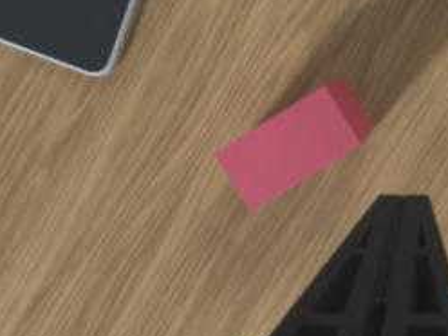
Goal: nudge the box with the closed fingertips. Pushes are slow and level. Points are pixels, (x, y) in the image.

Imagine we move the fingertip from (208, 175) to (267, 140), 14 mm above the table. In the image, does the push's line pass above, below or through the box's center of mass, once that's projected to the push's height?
Above it

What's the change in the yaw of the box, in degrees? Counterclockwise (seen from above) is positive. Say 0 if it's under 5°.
-11
